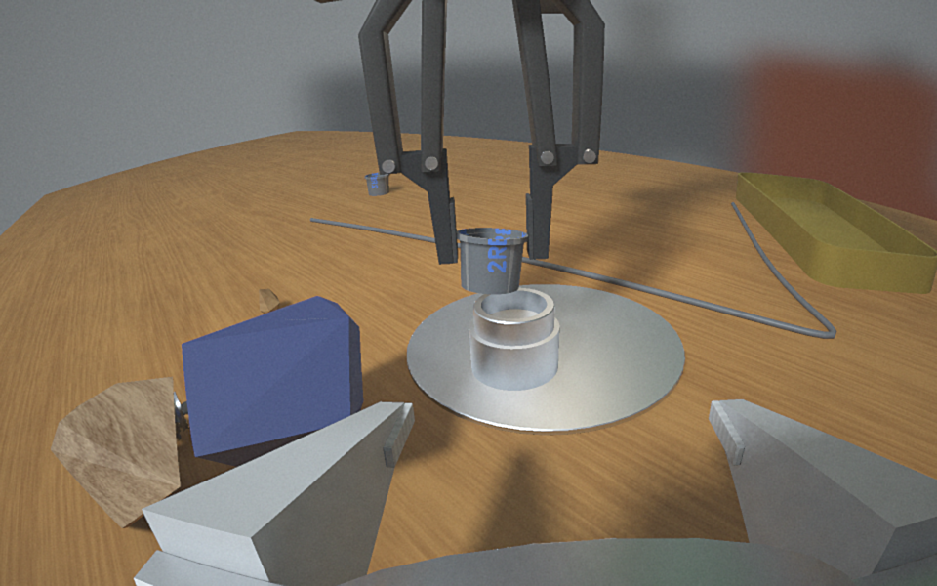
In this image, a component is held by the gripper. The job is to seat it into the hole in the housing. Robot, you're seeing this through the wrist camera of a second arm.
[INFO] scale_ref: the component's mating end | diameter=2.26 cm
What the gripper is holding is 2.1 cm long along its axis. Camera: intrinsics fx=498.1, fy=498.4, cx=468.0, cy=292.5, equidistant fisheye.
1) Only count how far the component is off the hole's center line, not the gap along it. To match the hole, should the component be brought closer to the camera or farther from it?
Closer

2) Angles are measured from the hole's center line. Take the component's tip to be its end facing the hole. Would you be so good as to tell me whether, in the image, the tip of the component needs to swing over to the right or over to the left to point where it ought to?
It needs to swing 5° over to the right.

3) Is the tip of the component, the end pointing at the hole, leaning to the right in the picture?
No

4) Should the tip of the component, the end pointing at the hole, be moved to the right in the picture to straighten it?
Yes

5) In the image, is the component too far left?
Yes

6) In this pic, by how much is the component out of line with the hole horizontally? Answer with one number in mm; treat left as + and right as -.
+8.9 mm

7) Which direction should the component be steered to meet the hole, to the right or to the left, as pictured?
It should be steered to the right.

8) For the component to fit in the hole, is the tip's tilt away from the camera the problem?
No
